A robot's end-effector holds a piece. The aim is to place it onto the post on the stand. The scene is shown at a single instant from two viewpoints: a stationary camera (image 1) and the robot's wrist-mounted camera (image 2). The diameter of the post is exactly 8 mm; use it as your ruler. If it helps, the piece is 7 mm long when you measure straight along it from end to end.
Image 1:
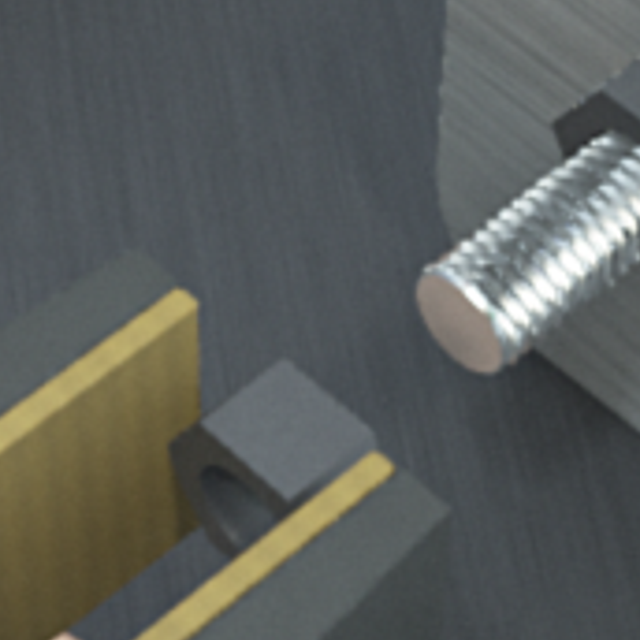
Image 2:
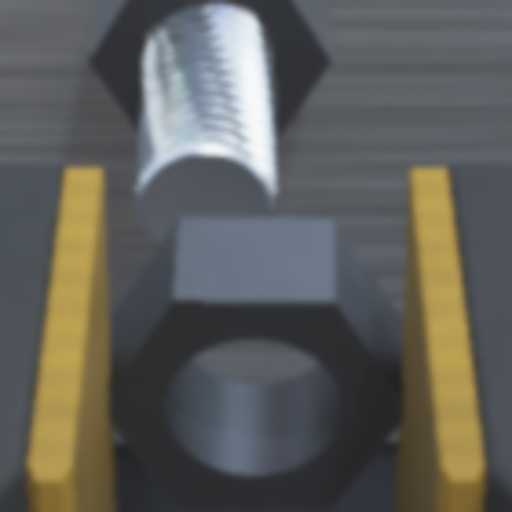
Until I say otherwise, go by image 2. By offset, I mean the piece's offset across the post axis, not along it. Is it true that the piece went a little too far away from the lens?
No

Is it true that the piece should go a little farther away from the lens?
Yes
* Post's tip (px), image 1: (458, 324)
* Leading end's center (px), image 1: (332, 454)
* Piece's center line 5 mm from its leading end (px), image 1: (270, 504)
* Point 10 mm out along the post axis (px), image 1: (343, 414)
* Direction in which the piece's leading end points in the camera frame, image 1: [0.70, -0.57, 0.43]
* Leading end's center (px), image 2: (256, 319)
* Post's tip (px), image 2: (205, 207)
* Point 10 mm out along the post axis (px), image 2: (201, 313)
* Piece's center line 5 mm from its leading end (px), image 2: (254, 384)
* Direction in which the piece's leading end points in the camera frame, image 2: [0.02, -0.56, 0.83]
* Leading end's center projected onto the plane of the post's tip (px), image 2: (256, 171)
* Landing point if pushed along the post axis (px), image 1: (493, 327)

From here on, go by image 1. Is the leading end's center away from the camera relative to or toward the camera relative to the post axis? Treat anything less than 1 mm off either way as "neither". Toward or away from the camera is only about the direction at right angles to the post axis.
Toward

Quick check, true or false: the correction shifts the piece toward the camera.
False
